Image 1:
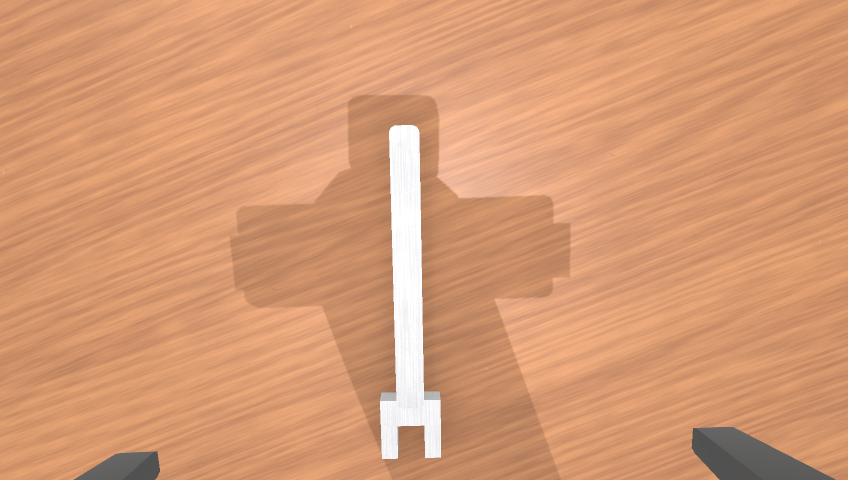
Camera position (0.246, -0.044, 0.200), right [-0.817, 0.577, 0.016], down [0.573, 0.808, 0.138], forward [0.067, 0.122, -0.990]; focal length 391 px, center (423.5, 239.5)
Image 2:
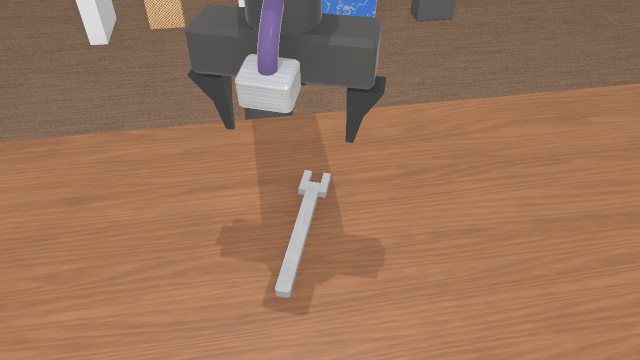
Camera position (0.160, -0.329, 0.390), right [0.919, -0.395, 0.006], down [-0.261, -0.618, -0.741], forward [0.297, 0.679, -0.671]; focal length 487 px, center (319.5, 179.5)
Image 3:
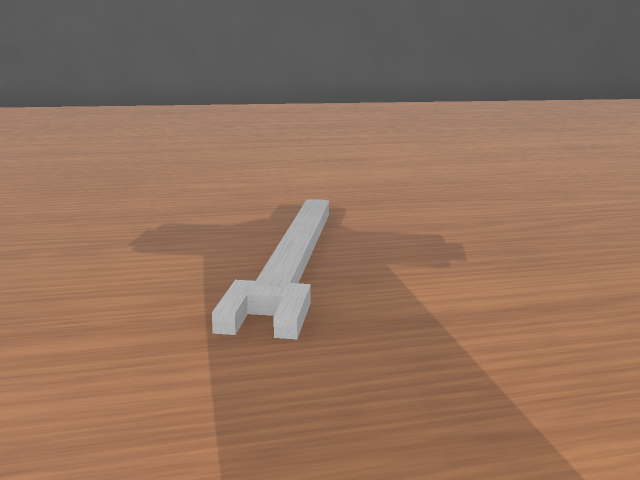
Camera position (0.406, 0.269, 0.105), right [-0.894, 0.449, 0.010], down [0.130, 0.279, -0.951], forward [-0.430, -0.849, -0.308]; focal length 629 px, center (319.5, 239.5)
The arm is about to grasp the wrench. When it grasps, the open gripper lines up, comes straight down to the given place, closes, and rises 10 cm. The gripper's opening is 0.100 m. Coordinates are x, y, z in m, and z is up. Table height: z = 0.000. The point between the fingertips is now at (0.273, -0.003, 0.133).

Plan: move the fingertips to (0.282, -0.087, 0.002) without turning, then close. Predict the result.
A finger hits the wrench on the way in.

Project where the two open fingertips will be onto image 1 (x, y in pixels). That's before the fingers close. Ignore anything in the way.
(205, 159) and (408, 152)
